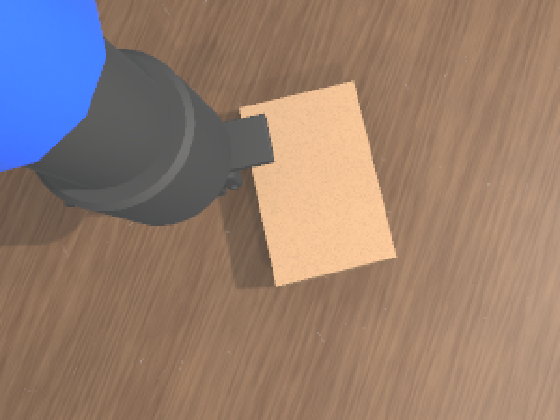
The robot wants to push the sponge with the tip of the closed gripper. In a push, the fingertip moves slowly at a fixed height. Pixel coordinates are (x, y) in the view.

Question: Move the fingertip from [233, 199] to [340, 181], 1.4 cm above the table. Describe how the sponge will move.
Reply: It slides along with almost no turn.
